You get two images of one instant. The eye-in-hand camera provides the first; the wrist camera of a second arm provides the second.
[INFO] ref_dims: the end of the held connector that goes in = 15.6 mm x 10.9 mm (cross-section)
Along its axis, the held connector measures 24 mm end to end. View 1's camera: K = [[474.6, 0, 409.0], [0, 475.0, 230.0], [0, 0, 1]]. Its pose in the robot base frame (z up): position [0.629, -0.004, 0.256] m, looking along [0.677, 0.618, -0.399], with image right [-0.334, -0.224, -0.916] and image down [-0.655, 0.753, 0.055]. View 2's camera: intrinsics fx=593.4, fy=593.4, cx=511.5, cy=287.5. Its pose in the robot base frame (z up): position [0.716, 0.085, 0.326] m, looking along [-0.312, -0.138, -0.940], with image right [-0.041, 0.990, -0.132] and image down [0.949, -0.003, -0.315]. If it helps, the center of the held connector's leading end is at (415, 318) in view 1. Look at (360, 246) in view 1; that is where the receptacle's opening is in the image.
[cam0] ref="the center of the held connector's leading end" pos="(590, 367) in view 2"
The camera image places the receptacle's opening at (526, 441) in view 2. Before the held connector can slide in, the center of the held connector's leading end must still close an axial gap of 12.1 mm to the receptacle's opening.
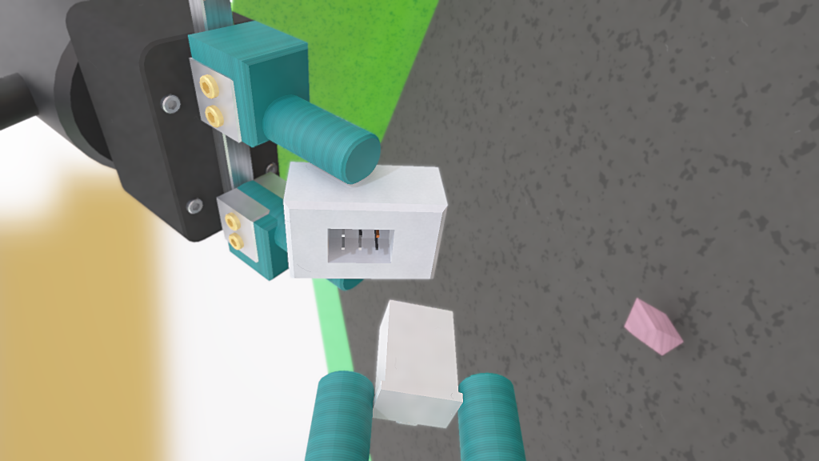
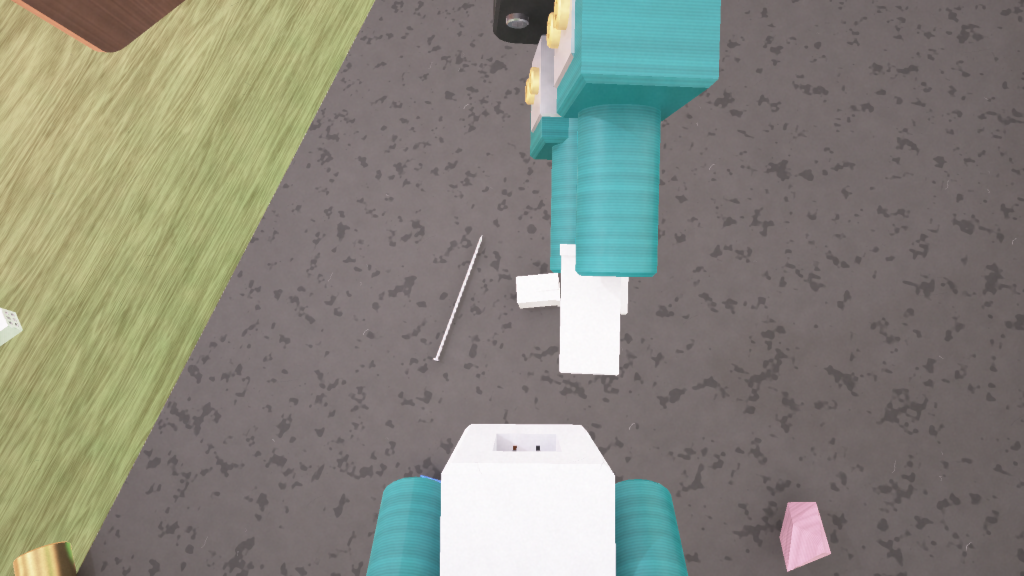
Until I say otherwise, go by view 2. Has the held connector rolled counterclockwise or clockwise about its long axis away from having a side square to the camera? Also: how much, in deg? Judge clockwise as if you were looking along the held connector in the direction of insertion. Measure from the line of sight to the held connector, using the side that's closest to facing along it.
2 deg clockwise

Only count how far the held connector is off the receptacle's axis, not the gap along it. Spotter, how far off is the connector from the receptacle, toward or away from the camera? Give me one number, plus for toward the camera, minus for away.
-14.6 mm

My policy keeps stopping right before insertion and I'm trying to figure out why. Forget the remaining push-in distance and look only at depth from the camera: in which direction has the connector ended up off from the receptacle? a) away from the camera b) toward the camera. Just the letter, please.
a

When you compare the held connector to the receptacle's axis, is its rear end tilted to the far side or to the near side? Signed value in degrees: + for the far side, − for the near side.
-6

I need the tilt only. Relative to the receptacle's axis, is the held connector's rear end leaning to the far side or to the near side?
near side

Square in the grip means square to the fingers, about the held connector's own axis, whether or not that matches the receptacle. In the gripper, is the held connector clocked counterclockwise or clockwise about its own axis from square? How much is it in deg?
14 deg clockwise

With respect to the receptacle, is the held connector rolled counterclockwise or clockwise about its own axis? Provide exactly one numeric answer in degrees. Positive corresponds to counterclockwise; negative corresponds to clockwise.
-9

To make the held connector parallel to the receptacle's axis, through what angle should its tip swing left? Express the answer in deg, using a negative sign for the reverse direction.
-1

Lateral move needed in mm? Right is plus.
-11.8 mm

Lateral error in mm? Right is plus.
11.8 mm
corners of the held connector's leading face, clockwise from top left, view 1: (389, 298), (452, 310), (439, 337), (379, 326)
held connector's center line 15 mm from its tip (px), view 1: (415, 372)
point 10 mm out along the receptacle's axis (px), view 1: (361, 276)
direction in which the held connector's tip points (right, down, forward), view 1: [0.01, -0.65, 0.76]
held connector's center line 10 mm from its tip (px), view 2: (591, 316)
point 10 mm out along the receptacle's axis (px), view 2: (526, 383)
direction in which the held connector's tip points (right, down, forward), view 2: [-0.01, 1.00, 0.04]
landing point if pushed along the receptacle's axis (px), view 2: (590, 429)
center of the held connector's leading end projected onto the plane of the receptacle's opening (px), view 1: (410, 282)
